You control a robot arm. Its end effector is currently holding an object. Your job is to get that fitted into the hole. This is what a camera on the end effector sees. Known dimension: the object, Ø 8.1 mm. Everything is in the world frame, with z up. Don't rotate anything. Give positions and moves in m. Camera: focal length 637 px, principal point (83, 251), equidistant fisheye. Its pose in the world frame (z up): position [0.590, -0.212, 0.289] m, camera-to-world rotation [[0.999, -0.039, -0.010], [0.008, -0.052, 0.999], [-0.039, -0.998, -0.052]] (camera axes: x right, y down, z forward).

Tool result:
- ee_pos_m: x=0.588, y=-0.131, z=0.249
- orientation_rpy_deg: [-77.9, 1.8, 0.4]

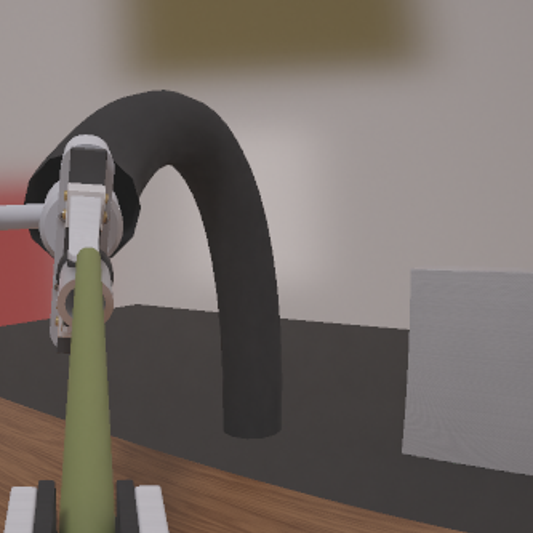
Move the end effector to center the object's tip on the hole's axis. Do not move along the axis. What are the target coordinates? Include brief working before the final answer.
Now at x=0.588, y=-0.131, z=0.249
Move by x=-0.002, y=0.004, z=-0.019
x: 0.588 - 0.002 = 0.586
y: -0.131 + 0.004 = -0.127
z: 0.249 - 0.019 = 0.230
Final answer: x=0.586, y=-0.127, z=0.230
